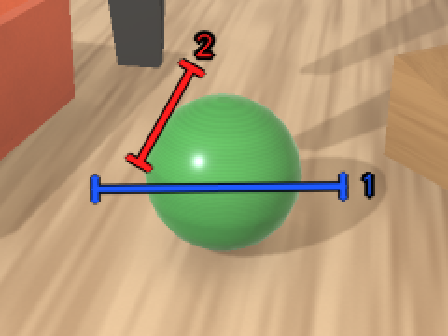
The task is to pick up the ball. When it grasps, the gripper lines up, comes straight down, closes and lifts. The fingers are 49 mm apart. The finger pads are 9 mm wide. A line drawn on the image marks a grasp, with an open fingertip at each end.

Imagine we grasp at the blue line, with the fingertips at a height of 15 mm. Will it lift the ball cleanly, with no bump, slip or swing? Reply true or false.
true
